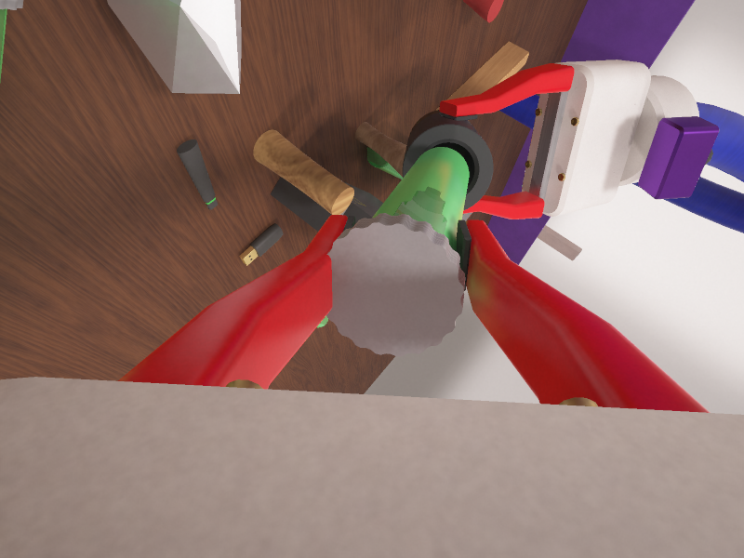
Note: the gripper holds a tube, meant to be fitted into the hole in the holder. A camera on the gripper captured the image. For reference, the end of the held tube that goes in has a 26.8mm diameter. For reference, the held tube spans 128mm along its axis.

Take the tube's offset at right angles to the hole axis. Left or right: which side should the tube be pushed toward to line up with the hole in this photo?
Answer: right
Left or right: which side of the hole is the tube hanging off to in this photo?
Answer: left
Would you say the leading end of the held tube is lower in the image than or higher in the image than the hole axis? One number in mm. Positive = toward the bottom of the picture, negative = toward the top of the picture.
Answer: 0
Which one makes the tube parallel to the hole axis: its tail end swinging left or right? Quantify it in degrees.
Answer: Right, 7 deg
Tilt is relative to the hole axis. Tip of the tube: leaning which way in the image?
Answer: Right
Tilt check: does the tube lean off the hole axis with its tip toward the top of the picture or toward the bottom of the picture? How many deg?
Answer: Down, 1 deg
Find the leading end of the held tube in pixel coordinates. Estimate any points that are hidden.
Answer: x=440, y=175
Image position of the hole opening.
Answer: x=447, y=171
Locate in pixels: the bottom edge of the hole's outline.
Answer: x=445, y=197
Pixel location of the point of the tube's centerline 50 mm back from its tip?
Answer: x=428, y=202
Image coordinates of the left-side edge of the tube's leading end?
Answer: x=416, y=174
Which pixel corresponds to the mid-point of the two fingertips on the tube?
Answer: x=405, y=242
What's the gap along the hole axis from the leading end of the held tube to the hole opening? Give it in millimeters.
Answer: Unclear from nearly end-on: probably 0 to 23 mm. A side view would help.
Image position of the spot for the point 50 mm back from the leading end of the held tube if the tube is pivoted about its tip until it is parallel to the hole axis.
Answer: x=445, y=204
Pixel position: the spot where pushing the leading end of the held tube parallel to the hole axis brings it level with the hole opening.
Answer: x=440, y=171
